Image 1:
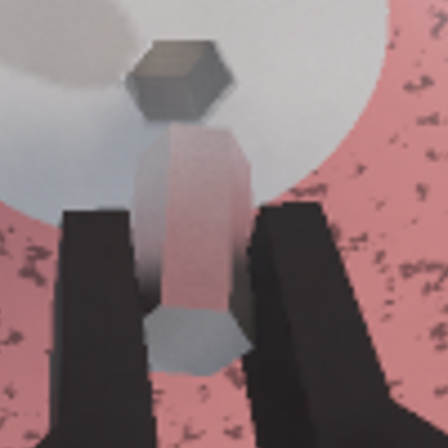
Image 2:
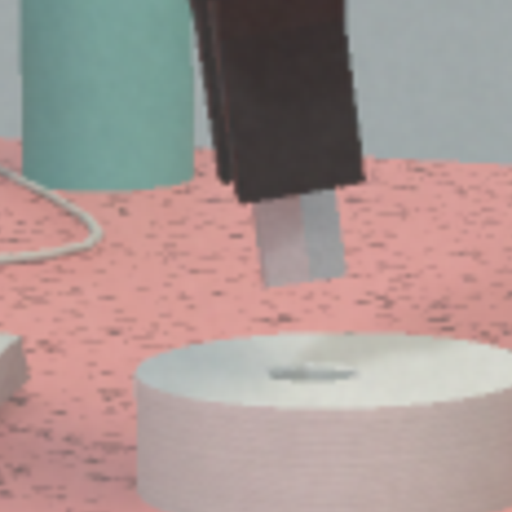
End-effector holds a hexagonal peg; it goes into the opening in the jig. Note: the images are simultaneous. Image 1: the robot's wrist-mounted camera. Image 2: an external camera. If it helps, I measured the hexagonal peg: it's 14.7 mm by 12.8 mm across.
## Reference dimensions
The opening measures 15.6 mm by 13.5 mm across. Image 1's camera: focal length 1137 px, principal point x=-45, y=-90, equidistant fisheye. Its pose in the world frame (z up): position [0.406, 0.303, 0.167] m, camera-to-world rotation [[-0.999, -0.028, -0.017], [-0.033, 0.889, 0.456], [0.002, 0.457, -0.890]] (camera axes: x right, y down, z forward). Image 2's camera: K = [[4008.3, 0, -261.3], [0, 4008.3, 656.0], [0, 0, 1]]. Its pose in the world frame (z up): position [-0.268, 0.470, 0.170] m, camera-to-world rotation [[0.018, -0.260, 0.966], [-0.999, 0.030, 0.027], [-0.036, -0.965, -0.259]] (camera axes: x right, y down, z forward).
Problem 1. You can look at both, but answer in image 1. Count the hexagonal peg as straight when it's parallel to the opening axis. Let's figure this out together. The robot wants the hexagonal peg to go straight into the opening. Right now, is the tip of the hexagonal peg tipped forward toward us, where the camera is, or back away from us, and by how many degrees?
Forward toward us, 2.8 degrees.
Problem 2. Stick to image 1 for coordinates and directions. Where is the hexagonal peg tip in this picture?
x=194, y=162
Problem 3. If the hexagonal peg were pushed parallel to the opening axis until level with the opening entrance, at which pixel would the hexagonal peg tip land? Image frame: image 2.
x=304, y=372
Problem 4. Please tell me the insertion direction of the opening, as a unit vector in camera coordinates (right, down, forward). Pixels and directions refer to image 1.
[0.00, -0.46, 0.89]
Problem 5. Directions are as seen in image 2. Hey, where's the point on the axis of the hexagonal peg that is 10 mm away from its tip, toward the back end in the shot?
x=296, y=220
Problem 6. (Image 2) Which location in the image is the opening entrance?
x=314, y=372
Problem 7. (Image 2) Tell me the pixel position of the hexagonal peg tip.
x=305, y=282
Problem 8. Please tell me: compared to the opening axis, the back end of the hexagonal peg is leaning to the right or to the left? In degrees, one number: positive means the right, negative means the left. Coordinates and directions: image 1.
-11.9
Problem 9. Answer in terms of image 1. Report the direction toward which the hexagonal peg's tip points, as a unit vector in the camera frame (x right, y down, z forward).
[0.18, -0.55, 0.82]
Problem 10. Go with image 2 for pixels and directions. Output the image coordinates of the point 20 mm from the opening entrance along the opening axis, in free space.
x=314, y=250
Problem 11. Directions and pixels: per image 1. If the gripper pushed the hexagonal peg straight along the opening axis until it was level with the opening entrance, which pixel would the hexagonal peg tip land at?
x=175, y=93
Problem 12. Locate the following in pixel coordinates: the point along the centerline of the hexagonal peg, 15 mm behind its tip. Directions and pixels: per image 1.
x=190, y=252
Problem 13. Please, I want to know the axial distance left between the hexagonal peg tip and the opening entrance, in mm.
14.8
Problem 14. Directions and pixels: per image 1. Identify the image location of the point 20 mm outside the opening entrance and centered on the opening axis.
x=205, y=180
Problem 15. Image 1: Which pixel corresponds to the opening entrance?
x=178, y=84
